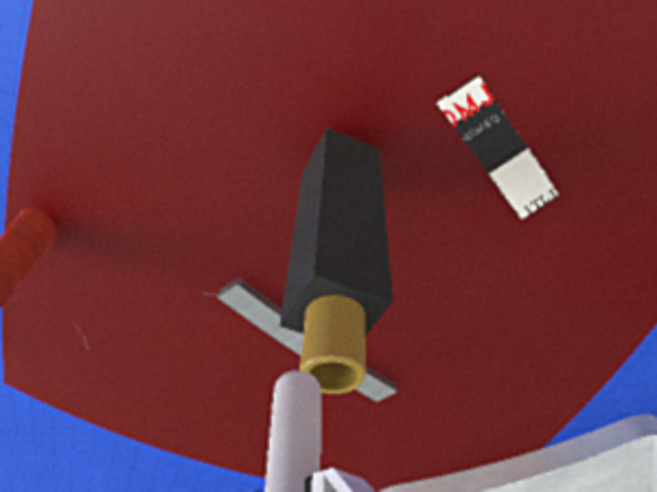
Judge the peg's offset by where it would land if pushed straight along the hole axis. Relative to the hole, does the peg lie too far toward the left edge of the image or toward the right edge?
It lies too far toward the left edge.
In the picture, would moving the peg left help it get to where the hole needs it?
No
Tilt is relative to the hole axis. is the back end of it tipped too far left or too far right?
right
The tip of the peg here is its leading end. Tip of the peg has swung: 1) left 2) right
1
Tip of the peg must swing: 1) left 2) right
2
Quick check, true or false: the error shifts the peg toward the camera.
True
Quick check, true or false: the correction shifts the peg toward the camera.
False
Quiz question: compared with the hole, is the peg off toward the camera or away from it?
Toward it
